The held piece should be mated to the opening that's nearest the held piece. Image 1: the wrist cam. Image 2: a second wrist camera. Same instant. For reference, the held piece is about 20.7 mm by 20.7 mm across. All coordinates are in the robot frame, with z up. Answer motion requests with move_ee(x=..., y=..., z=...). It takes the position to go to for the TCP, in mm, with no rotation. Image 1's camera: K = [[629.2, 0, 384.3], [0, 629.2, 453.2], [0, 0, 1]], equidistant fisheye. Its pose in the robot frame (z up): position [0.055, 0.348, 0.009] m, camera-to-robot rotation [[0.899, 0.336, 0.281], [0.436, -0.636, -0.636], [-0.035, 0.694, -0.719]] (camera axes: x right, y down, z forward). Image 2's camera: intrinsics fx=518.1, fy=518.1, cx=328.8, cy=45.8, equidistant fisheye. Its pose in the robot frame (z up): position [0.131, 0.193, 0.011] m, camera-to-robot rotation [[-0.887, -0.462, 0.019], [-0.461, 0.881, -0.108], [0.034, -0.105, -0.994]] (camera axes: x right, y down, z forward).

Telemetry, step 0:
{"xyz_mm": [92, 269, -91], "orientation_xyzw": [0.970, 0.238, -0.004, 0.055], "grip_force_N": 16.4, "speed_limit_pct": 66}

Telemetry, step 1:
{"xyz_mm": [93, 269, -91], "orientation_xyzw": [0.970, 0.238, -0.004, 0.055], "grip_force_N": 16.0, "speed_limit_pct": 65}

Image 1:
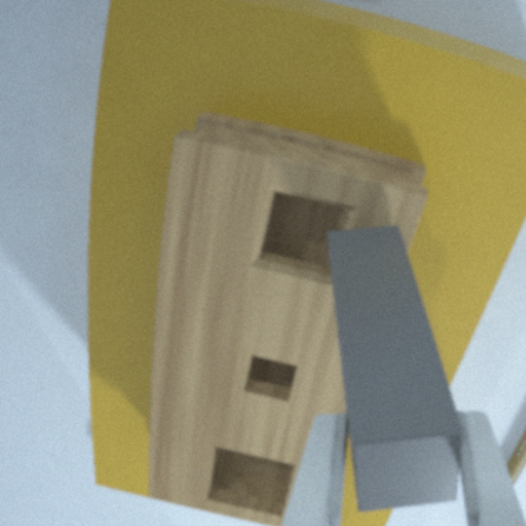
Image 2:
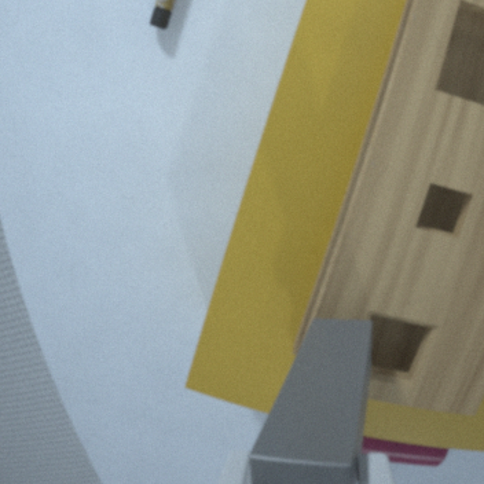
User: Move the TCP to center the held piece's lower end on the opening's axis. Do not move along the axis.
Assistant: move_ee(x=74, y=265, z=-91)

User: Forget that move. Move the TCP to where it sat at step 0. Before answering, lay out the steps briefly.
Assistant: Now at [93, 269, -91]
Move by [-1, 0, 0]
x: 93 - 1 = 92
y: 269 + 0 = 269
z: -91 + 0 = -91
=> move_ee(x=92, y=269, z=-91)
